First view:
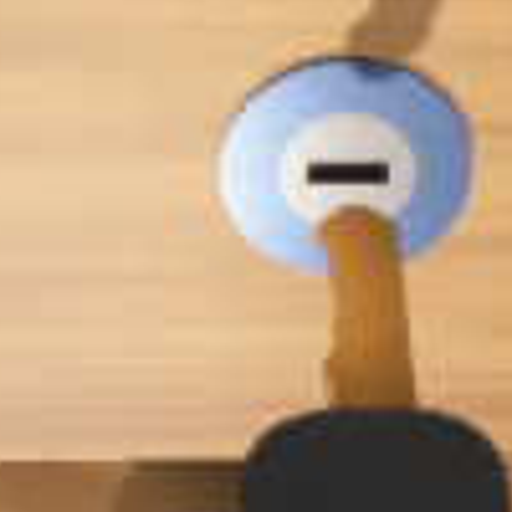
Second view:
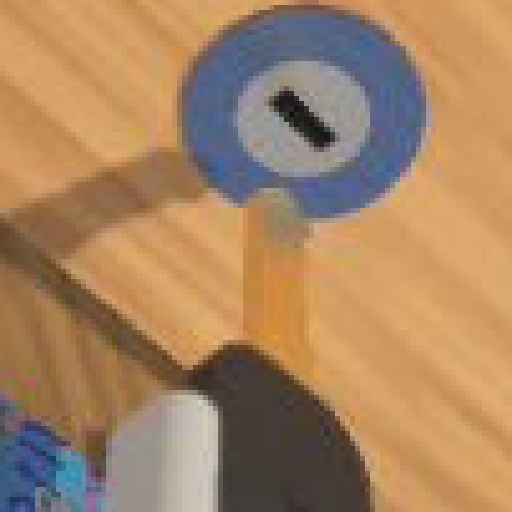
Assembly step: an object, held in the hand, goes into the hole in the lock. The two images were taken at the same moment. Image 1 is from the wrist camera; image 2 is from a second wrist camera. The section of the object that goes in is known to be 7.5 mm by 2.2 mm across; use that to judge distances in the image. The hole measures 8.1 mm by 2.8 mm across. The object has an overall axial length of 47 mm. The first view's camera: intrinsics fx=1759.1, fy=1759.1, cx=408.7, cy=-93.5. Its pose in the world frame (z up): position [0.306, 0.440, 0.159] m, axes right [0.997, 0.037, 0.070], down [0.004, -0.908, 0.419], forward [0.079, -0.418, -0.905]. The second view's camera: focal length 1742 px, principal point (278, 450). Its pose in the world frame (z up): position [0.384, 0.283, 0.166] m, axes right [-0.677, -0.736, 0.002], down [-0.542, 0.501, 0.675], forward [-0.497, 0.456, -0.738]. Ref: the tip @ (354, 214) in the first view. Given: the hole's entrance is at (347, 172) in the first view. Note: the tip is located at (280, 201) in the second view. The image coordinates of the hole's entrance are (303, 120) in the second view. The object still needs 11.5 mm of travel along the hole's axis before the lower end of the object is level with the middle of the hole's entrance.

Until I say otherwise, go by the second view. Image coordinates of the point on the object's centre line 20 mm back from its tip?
(281, 330)
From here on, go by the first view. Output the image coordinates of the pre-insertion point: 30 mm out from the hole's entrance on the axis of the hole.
(361, 375)
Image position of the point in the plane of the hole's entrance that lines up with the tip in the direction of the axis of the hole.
(349, 146)
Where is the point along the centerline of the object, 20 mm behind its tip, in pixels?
(364, 357)
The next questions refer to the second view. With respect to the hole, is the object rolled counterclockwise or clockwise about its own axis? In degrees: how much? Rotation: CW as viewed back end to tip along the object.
0°
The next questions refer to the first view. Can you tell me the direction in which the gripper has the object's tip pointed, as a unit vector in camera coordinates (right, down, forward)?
[-0.07, -0.42, 0.91]
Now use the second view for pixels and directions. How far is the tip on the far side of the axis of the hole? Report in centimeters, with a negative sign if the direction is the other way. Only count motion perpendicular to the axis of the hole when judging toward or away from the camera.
+0.2
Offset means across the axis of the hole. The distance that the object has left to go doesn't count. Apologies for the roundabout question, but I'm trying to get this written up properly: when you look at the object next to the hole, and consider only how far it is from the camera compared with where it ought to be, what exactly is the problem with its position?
It's too far from the camera
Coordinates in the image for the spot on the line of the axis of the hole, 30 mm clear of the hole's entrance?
(307, 302)
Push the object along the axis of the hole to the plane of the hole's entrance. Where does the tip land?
(280, 136)
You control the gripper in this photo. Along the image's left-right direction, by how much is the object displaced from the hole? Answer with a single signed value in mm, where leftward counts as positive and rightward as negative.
+2 mm
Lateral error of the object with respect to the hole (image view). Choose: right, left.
Left
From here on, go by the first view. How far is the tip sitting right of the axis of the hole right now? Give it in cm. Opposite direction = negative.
0.0
